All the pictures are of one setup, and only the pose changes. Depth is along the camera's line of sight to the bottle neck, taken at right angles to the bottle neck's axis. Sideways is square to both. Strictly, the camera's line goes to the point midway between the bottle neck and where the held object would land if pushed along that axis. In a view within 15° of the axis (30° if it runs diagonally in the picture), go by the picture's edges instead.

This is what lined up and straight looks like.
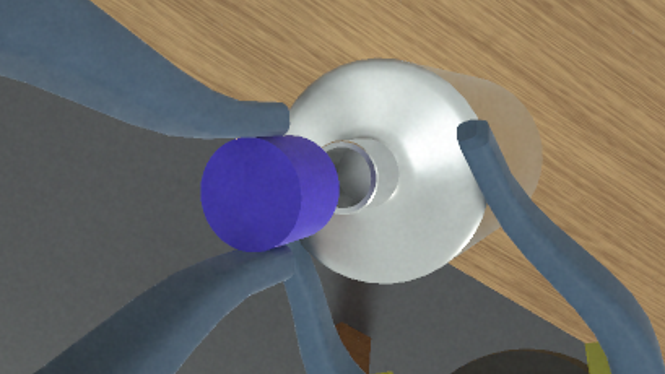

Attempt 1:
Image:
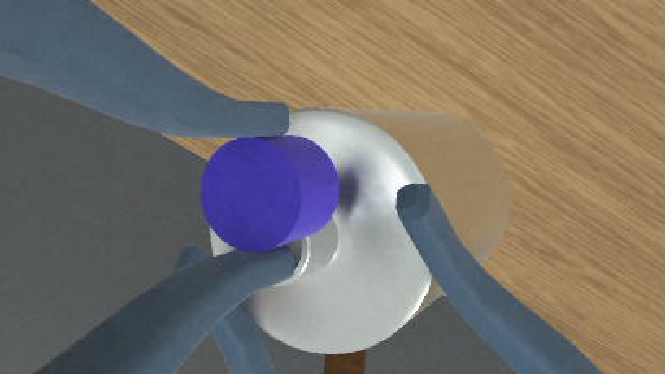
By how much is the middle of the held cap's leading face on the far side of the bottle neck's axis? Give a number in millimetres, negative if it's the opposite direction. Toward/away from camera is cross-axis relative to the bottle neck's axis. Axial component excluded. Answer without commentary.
-9.6
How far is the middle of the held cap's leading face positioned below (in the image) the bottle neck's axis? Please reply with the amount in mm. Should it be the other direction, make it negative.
-10.8
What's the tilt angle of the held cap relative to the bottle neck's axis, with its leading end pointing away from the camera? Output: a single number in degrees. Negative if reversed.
0
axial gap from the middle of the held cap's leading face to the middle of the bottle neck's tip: 2.9 mm

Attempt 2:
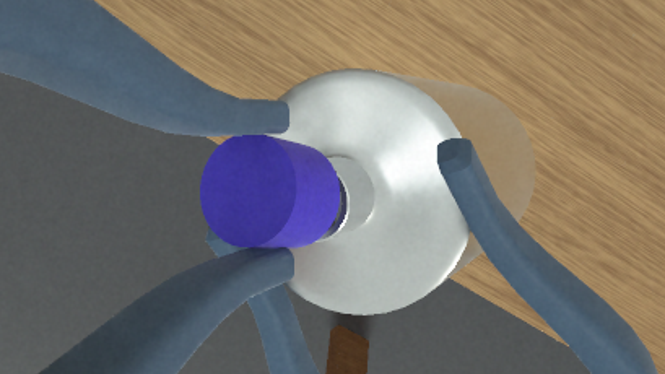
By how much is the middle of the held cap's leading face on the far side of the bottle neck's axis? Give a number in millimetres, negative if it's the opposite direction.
-0.6
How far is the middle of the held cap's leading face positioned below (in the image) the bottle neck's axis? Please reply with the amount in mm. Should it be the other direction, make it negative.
-2.0
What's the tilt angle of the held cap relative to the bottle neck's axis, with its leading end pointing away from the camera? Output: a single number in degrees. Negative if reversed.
-2
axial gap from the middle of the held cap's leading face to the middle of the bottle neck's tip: 8.3 mm

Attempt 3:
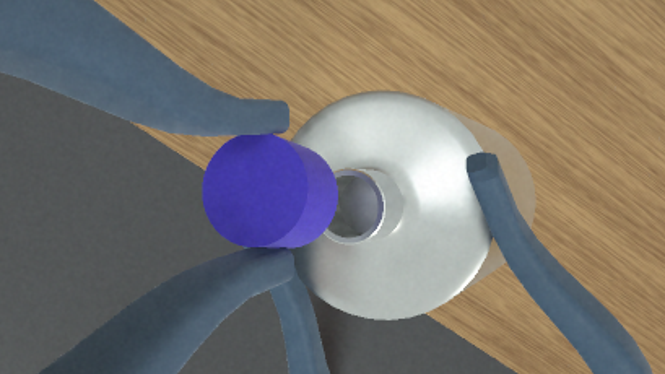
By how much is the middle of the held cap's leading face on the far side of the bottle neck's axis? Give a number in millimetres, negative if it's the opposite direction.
4.0
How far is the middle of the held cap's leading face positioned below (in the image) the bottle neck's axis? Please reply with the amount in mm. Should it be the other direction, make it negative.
-2.9
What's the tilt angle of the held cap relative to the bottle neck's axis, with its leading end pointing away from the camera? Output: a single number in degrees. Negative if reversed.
3
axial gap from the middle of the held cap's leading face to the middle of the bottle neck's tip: 24.5 mm

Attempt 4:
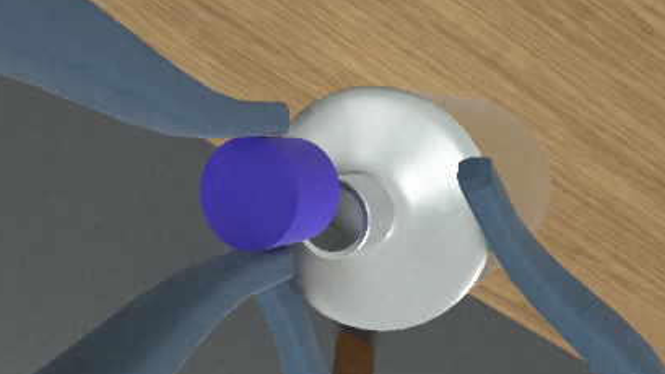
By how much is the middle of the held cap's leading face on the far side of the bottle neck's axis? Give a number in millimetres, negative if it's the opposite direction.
1.7
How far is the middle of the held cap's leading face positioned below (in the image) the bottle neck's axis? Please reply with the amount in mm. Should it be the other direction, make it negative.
-7.7
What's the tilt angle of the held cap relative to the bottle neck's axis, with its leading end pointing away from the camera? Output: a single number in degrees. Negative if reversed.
-1
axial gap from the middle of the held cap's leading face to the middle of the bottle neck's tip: 11.3 mm

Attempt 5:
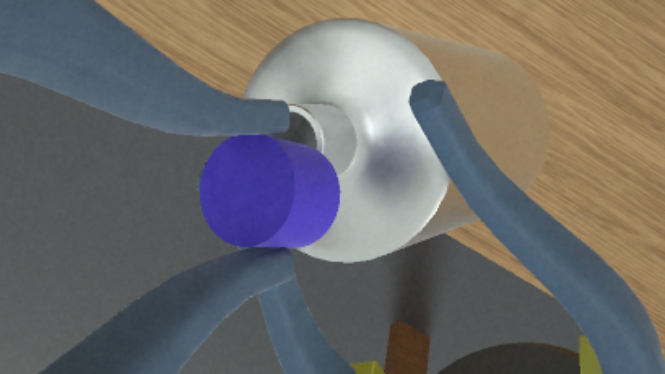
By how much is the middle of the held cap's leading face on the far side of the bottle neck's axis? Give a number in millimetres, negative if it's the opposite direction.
-5.7
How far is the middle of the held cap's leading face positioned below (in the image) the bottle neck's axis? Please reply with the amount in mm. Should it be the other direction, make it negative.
11.0
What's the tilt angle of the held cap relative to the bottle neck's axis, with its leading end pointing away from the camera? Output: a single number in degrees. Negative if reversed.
2
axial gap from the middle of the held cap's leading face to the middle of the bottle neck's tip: 9.1 mm

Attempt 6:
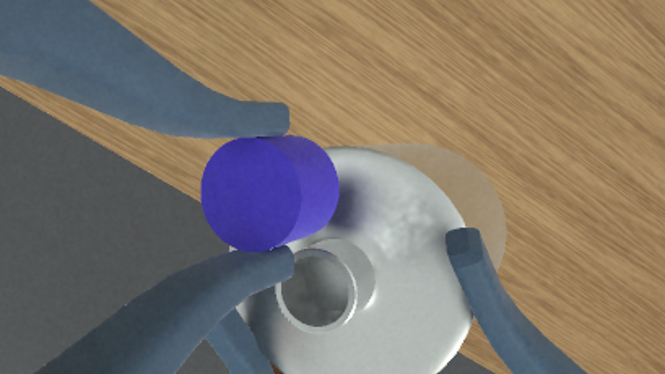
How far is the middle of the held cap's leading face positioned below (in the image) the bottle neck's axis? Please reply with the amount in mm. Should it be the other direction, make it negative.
-21.5
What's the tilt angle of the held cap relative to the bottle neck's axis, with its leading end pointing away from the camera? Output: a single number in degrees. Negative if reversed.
-6
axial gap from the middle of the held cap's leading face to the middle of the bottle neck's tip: 1.3 mm

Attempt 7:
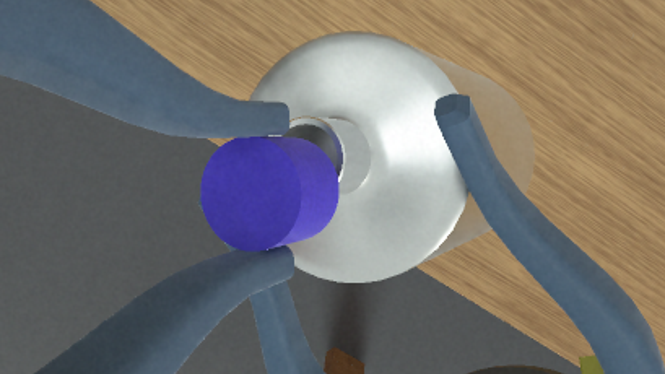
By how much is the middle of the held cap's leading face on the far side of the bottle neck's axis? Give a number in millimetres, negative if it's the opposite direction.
1.2
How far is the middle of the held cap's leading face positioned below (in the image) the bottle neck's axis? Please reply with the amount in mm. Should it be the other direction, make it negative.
6.2
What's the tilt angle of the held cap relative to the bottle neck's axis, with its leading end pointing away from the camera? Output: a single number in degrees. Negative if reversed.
0
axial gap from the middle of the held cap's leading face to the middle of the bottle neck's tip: 5.1 mm
